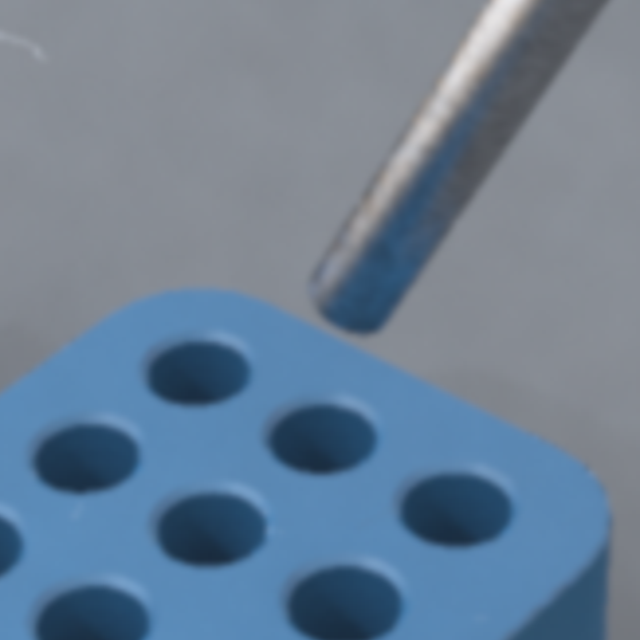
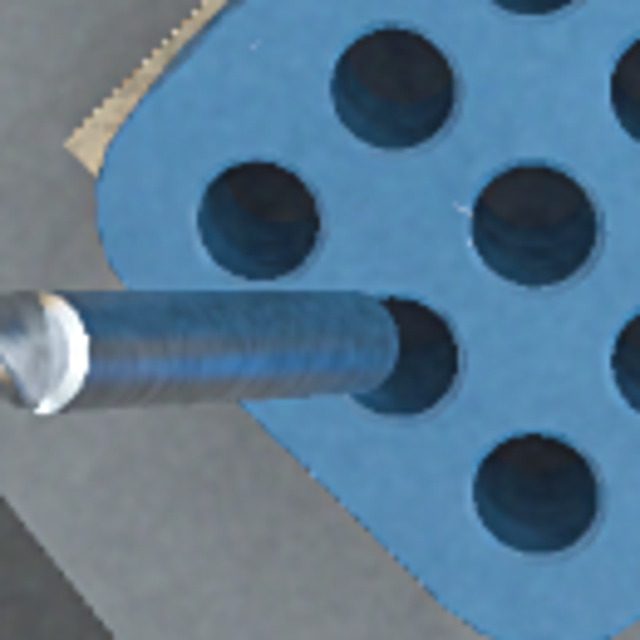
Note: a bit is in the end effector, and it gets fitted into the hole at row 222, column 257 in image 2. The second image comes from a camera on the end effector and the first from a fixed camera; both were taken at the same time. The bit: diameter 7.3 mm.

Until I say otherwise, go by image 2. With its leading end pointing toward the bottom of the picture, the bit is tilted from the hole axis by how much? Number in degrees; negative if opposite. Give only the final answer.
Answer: 10
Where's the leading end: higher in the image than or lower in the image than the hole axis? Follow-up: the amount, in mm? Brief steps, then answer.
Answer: Leading end at [355, 341], hole at [257, 222]
Gap along the axis ≈ 18.7 mm
Pushed straight in, it lands at [369, 283]
Its miss has a component of 55.5 px toward the bottom of the picture
Scale that way ≈ 12.87 px/mm
Offset = 55.5 / 12.87 = 4.3 mm
Final answer: lower, 4.3 mm
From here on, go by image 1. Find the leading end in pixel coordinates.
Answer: [345, 304]
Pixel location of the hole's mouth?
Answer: [456, 503]
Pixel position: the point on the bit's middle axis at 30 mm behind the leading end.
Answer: [513, 51]
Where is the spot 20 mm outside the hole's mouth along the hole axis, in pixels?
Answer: [456, 318]
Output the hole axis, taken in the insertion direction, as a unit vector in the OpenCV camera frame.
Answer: [0.09, 0.75, 0.65]
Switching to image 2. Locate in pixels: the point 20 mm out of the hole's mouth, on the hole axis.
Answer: [233, 279]
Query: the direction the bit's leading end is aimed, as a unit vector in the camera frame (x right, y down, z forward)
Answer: [0.60, 0.11, 0.79]
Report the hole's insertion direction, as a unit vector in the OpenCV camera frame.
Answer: [0.21, -0.08, 0.97]
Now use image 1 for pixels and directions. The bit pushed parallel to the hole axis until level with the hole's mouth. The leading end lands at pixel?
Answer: [351, 475]
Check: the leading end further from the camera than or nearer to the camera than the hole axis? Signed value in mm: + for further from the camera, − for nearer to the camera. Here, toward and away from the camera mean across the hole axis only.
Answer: 3.7
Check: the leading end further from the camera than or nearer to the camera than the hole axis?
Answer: further
